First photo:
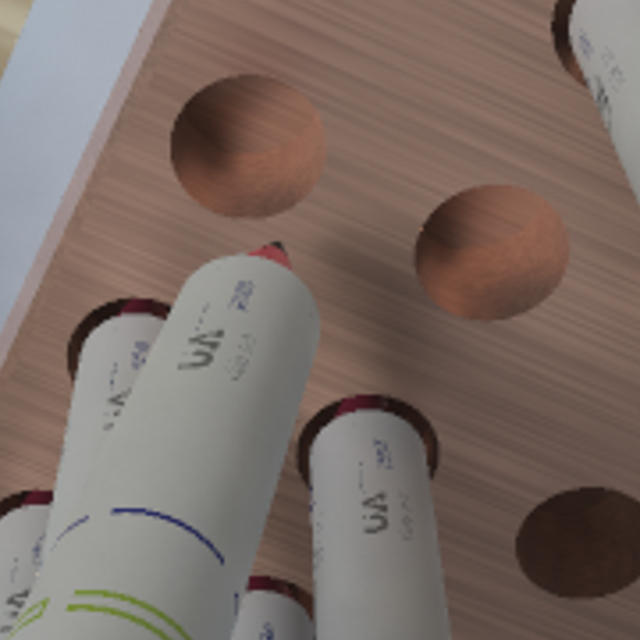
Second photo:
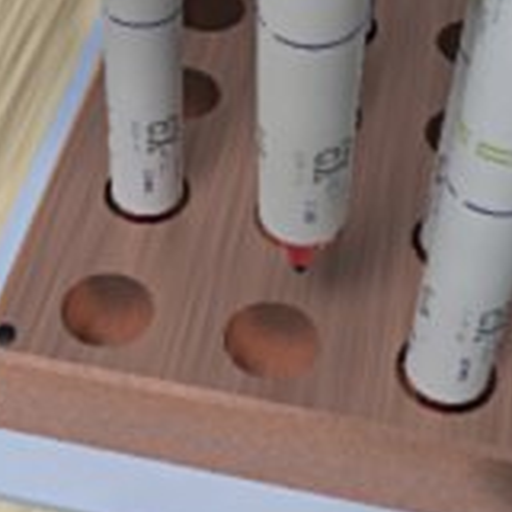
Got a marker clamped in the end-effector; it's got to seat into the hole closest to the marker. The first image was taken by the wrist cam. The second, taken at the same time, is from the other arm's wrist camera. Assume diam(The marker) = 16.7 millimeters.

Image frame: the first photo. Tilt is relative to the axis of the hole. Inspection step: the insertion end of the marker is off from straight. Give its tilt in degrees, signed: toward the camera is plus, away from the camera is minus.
-5°

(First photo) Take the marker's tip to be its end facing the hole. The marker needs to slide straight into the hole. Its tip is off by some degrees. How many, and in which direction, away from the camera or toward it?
5 degrees, away from the camera.

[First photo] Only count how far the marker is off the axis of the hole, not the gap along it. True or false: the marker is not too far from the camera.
False

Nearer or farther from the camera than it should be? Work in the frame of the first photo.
farther

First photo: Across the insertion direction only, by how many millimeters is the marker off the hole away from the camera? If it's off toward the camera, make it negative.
+5.9 mm

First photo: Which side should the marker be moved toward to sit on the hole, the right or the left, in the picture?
left

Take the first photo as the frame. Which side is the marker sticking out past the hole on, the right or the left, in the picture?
right

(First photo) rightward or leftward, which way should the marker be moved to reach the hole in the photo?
leftward

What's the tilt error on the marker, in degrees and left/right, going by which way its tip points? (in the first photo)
9° right

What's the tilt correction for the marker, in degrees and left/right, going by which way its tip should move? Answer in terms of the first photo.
9° left

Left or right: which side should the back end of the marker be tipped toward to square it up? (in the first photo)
Right
